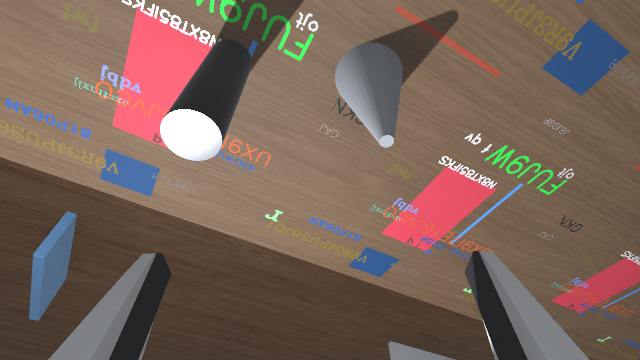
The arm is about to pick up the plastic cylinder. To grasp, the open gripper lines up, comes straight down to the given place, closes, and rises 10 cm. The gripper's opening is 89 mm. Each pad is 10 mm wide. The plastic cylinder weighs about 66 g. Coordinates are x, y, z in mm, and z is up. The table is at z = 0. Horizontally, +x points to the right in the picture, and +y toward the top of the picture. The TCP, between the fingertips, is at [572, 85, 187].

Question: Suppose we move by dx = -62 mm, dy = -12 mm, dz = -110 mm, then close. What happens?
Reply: It's held firmly, and lifts cleanly.
